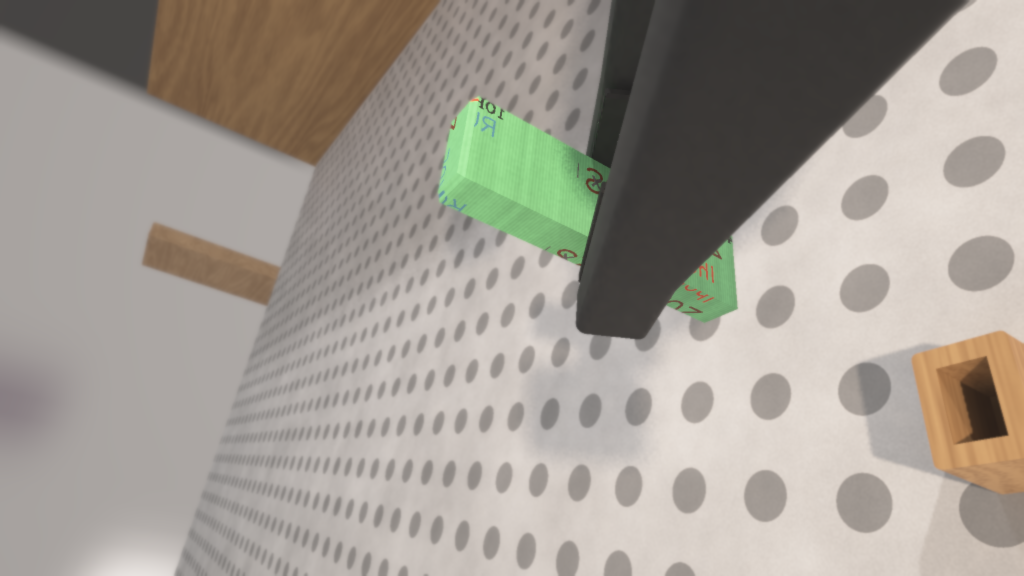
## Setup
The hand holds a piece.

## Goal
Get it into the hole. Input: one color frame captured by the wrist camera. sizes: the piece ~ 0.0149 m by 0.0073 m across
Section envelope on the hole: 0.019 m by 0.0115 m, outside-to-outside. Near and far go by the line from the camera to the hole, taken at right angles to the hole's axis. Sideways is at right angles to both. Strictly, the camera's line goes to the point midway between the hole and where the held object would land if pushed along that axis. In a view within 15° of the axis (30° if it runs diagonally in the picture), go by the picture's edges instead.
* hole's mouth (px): [970, 400]
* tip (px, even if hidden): [721, 280]
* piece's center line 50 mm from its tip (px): [485, 161]
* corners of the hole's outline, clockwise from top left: [935, 368], [986, 355], [1008, 435], [953, 444]
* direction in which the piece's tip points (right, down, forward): [0.83, 0.34, 0.44]
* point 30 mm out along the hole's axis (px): [896, 363]
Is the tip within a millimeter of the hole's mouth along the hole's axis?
no
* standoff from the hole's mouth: 82.3 mm
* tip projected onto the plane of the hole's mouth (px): [963, 401]
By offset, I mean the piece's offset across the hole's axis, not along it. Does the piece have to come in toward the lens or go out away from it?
in
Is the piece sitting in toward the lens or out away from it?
out
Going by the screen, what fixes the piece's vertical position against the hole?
Bring it higher
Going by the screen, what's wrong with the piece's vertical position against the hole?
It's low
